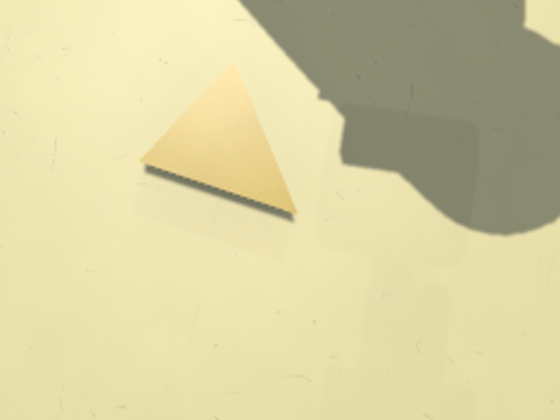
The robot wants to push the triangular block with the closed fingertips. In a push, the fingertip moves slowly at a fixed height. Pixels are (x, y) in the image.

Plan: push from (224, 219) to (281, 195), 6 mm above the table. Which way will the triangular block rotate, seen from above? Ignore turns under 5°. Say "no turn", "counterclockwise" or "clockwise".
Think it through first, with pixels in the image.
In the image, it goes mostly right.
The center of mass is at (223, 145).
The push's line passes below the center of mass.
Pushing right, below the center of mass, turns it counterclockwise.
Answer: counterclockwise
